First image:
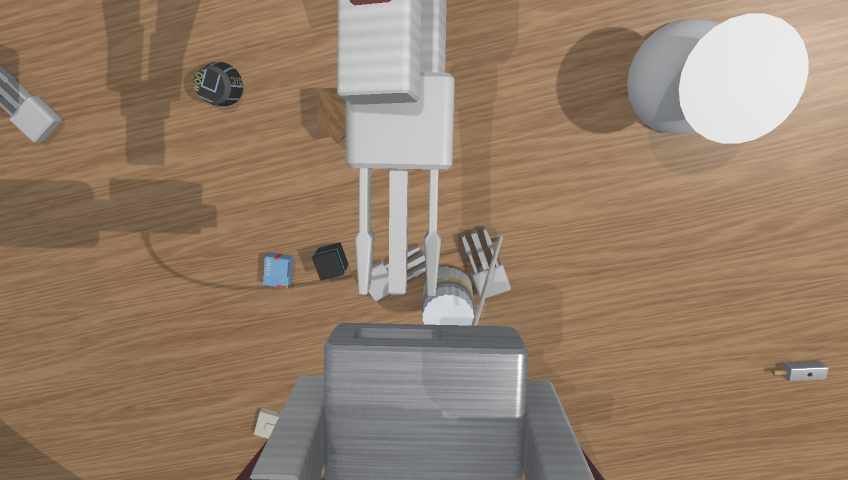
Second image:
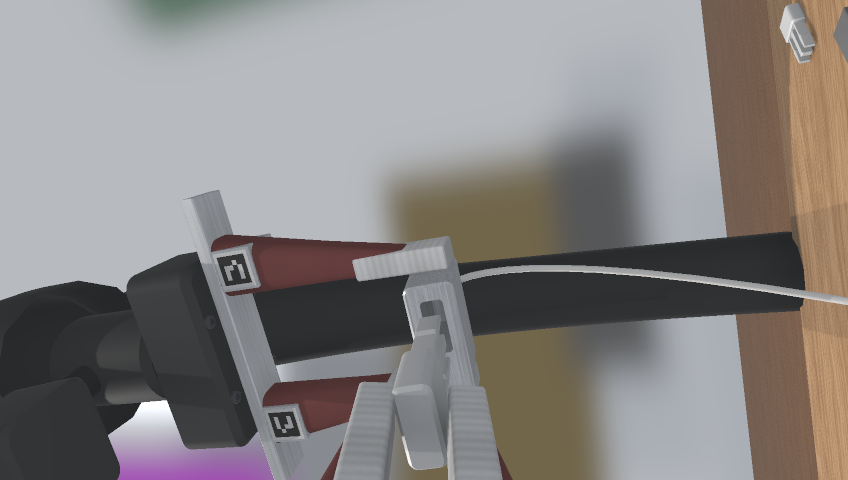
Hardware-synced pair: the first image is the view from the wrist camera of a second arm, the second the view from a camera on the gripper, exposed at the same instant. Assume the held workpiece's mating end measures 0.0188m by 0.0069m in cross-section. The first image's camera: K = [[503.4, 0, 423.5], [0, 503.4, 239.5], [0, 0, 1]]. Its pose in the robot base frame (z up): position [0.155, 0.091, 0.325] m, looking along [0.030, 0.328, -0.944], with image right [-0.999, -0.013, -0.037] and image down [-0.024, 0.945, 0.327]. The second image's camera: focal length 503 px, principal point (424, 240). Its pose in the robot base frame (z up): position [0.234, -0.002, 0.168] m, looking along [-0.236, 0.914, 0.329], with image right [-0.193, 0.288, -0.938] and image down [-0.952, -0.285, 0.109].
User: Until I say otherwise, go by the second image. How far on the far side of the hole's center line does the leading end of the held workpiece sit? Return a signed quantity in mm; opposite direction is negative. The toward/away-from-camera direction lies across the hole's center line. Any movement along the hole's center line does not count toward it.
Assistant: 0
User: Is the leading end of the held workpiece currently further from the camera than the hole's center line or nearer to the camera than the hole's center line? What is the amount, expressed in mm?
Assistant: 0 mm
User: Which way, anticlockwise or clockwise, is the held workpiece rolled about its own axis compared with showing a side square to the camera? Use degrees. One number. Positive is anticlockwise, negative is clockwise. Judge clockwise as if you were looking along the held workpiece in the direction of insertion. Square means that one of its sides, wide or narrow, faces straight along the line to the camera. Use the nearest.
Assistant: +21
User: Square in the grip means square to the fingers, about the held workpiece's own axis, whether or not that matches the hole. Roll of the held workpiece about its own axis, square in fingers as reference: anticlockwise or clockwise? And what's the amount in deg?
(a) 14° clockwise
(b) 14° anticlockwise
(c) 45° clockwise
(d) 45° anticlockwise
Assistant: b
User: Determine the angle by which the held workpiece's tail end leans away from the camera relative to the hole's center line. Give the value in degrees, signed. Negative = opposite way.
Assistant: 0
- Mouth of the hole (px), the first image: (397, 334)
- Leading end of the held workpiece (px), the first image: (397, 291)
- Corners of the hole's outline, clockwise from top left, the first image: (356, 327), (440, 329), (441, 340), (351, 338)
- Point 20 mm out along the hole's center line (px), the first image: (398, 247)
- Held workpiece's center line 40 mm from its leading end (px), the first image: (400, 110)
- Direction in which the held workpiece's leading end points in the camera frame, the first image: [-0.02, 0.99, 0.13]
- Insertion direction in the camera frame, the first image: [-0.02, 0.99, 0.13]
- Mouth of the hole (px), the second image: (436, 327)
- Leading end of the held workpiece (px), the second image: (434, 340)
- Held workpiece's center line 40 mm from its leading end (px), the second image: (422, 412)
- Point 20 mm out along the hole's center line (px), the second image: (431, 355)
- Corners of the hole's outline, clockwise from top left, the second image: (418, 302), (441, 298), (453, 351), (431, 355)
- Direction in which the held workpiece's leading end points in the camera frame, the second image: [0.10, -0.26, 0.96]
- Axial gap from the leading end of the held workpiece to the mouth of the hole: 10 mm
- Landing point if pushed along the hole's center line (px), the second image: (437, 327)
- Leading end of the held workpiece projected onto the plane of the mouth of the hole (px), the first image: (397, 333)
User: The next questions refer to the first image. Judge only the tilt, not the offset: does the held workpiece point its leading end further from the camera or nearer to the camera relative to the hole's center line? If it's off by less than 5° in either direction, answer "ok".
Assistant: ok
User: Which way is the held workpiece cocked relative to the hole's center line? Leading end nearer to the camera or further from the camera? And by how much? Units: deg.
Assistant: 0°
